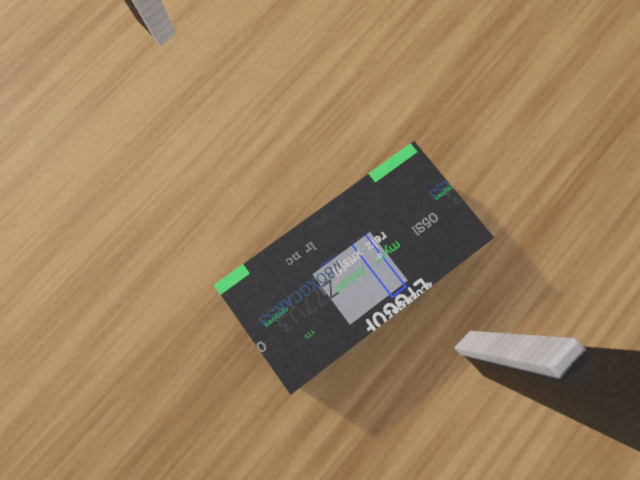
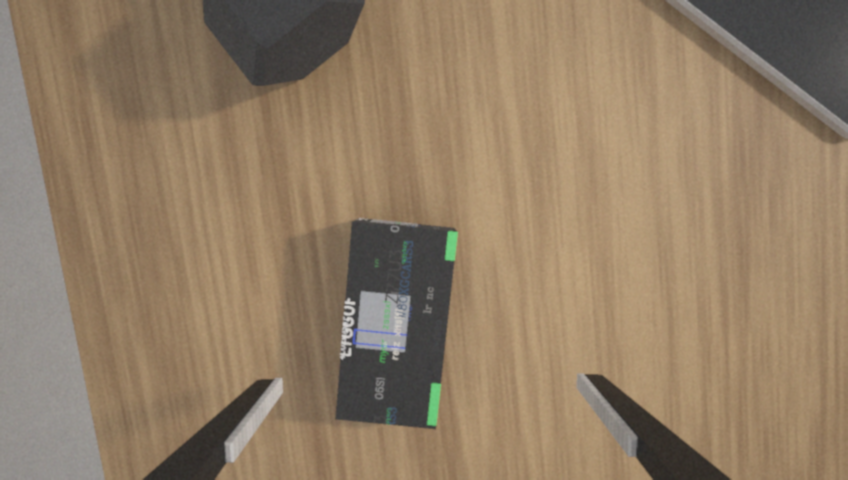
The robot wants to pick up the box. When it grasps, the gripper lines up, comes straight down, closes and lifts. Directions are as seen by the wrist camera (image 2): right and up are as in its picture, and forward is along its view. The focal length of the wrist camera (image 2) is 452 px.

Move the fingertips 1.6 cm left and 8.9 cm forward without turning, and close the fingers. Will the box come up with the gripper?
Yes.
